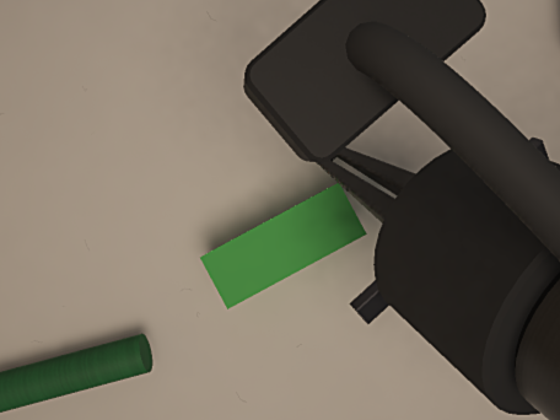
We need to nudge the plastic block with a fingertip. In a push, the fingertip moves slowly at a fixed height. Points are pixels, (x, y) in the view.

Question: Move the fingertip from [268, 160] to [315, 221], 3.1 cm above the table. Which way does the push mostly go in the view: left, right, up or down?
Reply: down

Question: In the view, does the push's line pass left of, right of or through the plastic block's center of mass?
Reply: Right of it

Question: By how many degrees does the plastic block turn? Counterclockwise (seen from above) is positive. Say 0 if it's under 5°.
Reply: -26
